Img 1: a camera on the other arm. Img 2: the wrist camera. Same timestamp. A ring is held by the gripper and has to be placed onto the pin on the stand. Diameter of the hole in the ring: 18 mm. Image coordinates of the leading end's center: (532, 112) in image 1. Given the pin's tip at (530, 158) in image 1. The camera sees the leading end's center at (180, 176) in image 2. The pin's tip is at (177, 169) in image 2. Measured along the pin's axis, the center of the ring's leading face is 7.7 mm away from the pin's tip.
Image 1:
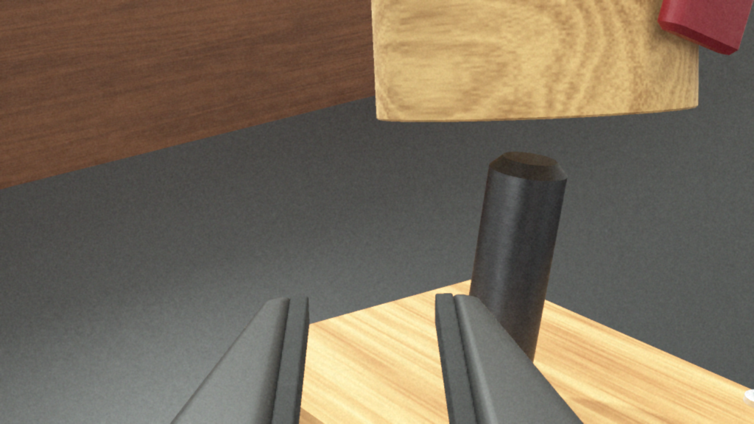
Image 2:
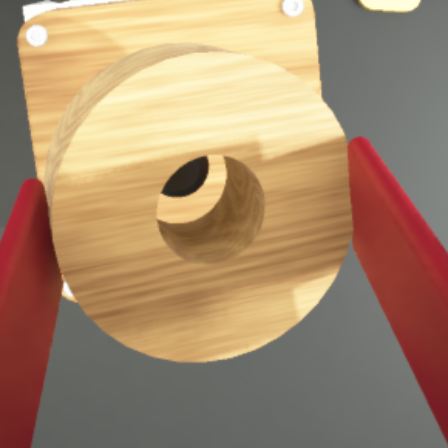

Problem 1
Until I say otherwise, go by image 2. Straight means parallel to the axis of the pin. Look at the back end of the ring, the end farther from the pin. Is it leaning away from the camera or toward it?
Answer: Toward it
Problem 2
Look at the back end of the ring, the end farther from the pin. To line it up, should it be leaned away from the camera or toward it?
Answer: Away
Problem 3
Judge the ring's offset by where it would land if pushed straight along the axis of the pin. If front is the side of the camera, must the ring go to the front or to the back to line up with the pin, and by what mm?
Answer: To the back, 0.7 mm.
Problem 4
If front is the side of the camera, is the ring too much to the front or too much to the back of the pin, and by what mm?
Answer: Too much to the front, 0.7 mm.
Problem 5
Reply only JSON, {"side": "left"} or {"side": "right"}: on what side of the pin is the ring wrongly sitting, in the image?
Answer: {"side": "right"}
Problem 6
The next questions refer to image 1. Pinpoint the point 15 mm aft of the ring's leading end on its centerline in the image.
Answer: (530, 18)
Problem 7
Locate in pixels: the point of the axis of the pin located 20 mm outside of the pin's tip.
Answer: (550, 36)
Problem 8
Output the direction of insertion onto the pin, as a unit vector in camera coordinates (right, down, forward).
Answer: [-0.11, 0.95, 0.29]
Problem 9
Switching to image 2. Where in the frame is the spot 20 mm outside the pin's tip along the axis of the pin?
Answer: (178, 201)
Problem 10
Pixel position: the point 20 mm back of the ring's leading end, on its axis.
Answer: (208, 206)
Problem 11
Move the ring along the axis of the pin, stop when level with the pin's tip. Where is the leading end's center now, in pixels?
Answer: (180, 165)
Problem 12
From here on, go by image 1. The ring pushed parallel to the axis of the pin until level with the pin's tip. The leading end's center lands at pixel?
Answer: (524, 157)
